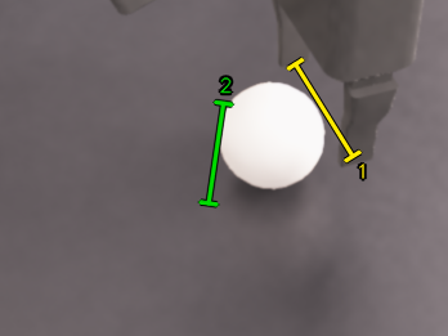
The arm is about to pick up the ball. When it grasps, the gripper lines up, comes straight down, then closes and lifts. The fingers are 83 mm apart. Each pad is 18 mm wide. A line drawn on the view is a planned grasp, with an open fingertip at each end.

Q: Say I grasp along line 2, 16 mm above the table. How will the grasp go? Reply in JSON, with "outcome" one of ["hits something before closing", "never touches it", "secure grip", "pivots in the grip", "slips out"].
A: {"outcome": "slips out"}
